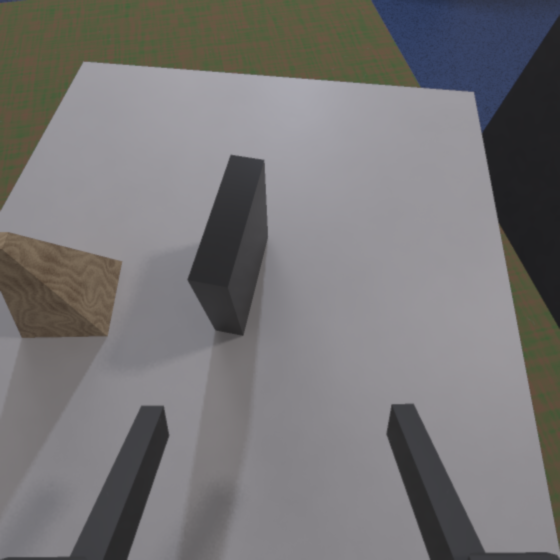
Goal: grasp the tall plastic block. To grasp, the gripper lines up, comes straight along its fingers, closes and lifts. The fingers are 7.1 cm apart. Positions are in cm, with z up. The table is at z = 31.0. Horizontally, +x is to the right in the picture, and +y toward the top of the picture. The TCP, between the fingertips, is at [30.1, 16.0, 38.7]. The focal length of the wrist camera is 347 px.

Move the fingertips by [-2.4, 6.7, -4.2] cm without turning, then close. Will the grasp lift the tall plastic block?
Yes.

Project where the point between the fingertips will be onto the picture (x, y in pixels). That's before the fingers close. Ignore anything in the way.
[232, 282]

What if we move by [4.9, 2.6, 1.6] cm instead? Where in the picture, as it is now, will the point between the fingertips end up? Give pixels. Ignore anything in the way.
[433, 325]

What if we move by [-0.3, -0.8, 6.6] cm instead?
[259, 443]
